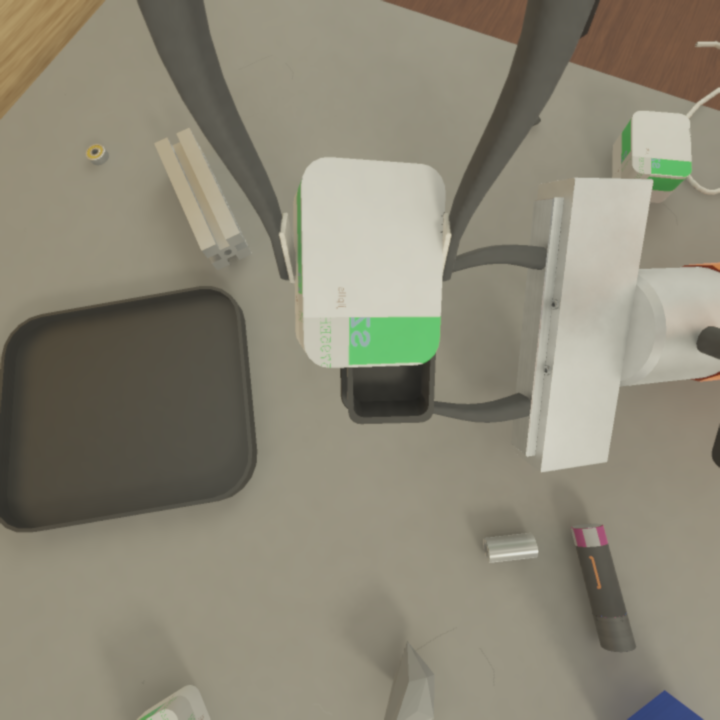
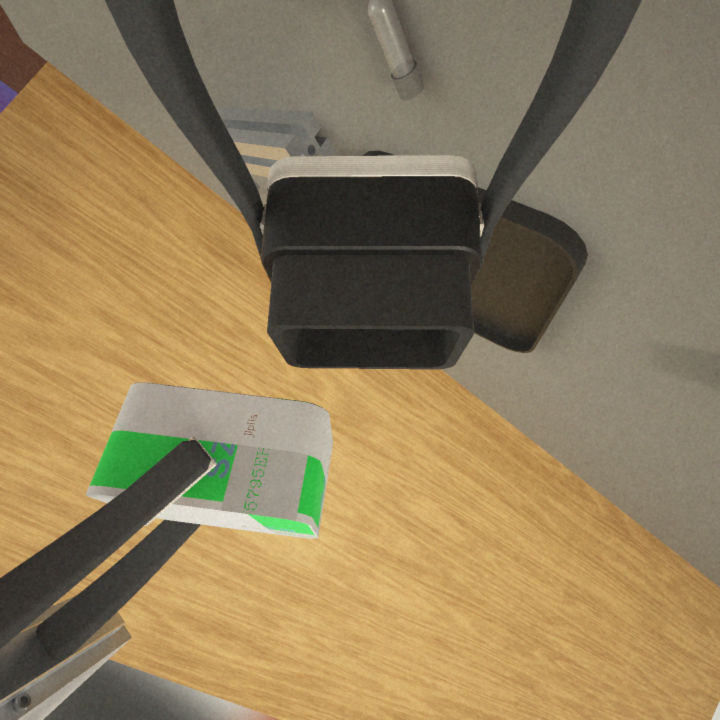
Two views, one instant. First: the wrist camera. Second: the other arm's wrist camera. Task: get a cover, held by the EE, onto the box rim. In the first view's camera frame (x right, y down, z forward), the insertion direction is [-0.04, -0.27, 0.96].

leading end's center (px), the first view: [353, 270]
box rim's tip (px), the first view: [391, 365]
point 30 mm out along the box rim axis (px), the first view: [401, 390]
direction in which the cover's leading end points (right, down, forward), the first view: [-0.22, -0.17, 0.96]
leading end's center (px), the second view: [240, 418]
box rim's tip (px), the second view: [370, 350]
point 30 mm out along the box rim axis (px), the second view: [368, 460]
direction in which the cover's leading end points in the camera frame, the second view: [0.12, -0.87, 0.47]
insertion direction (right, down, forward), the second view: [0.02, -0.95, 0.30]
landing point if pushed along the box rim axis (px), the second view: [246, 365]
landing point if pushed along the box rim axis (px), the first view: [352, 267]
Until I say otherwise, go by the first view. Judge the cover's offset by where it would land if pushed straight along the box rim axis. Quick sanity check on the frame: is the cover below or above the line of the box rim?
Above
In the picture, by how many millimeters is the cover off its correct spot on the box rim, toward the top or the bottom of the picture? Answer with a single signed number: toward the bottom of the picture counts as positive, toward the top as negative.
-38.9 mm
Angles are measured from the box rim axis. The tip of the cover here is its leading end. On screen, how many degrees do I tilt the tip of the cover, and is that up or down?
6°, up
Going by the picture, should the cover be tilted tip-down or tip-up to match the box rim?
tip-up
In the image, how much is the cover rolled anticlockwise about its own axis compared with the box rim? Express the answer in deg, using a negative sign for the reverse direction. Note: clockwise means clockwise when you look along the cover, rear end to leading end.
-2
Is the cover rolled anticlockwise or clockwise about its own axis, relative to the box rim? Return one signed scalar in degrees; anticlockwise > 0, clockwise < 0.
-2
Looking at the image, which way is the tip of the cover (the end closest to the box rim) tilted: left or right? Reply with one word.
left
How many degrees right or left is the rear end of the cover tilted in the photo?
11° right.
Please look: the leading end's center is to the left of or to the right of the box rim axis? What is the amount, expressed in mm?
15.8 mm left
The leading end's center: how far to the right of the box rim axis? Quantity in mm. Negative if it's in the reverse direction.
-15.8
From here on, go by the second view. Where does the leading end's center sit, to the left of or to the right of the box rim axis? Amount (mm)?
35.9 mm left
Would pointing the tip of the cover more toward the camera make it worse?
No
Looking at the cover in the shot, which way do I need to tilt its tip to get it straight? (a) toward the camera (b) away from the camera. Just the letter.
a
